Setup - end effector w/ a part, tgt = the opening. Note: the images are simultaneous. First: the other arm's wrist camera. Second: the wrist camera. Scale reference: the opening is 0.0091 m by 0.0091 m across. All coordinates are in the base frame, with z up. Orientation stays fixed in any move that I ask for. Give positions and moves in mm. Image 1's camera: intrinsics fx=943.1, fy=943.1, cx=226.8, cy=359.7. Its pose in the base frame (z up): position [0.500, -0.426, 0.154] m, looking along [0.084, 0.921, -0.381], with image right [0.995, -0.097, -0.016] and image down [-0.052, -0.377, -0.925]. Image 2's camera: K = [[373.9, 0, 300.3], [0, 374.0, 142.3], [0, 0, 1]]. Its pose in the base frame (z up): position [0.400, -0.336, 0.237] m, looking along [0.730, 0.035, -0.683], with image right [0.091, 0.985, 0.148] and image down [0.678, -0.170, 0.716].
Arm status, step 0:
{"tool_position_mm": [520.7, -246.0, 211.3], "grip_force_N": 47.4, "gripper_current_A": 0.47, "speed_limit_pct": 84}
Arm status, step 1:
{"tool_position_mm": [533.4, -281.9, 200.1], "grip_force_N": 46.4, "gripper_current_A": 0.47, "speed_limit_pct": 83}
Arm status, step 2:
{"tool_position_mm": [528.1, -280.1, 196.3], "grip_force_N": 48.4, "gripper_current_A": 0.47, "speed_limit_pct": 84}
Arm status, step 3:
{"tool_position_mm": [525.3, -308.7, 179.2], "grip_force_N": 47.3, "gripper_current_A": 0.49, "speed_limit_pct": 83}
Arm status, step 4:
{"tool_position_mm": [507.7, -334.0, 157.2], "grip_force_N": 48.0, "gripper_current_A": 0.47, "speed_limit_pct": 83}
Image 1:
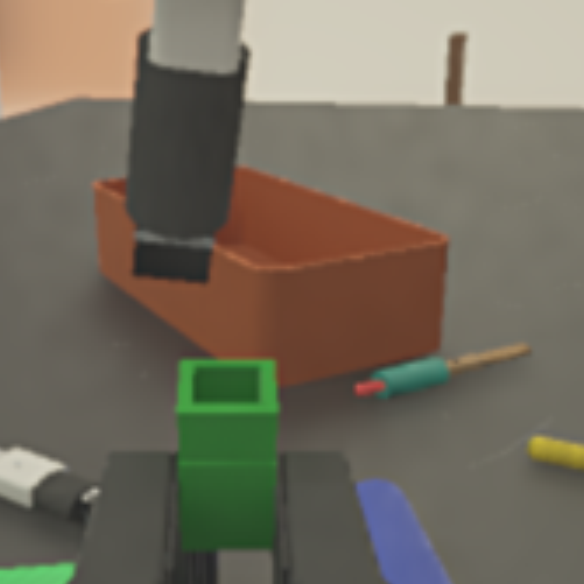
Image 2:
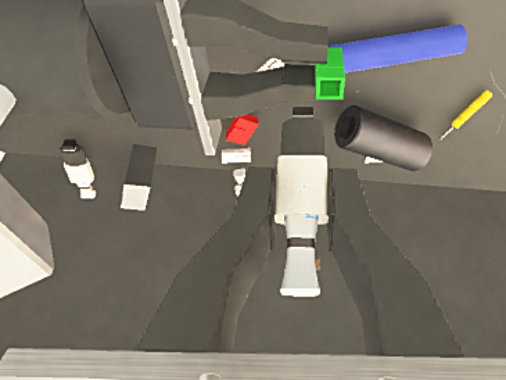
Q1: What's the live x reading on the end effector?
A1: 507.7
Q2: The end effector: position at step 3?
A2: [525.3, -308.7, 179.2]
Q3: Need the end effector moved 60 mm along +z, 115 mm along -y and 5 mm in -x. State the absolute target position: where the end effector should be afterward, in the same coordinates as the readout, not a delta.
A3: [502.7, -449.0, 217.2]
